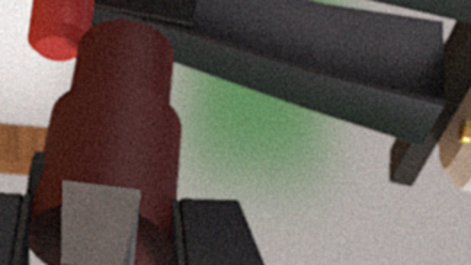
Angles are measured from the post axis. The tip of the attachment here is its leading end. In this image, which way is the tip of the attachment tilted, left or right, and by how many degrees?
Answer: Right, 4 degrees
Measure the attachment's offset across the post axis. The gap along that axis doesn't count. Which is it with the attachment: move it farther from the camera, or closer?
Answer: Move it farther from the camera, 3.3 mm.
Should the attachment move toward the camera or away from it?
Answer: away
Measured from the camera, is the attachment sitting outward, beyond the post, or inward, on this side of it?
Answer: Inward
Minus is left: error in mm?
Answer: 13.1 mm
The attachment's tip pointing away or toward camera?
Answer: away
